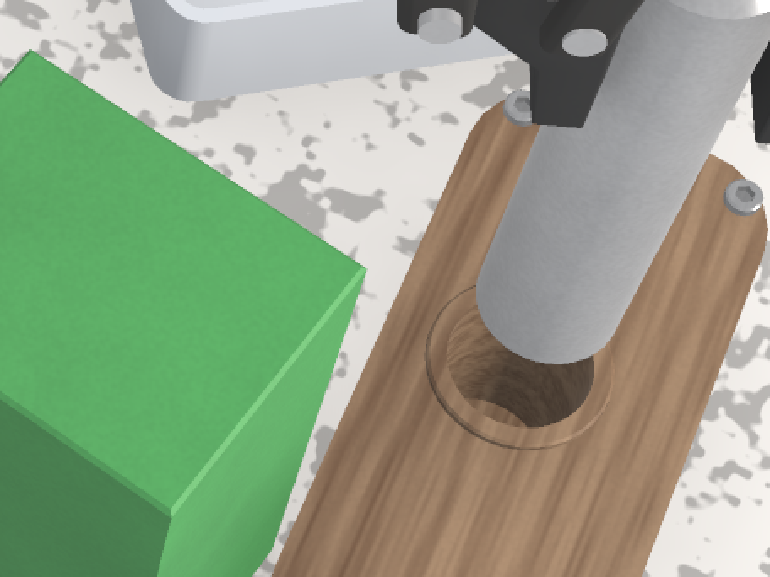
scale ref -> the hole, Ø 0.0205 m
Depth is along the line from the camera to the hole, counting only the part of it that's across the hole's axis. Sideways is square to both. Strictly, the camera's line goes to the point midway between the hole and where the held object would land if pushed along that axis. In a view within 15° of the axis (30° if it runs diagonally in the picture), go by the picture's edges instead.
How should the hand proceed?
It's lined up and straight, so push it straight in.

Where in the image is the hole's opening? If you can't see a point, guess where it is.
(520, 360)

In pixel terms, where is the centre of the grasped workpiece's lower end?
(545, 305)

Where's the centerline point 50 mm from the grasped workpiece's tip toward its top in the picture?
(637, 110)

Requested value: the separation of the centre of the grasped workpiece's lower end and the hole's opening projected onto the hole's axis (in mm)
16.7 mm

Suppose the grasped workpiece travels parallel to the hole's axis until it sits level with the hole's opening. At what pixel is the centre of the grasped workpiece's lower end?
(518, 361)

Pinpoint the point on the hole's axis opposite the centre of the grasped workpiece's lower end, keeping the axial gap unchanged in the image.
(547, 305)
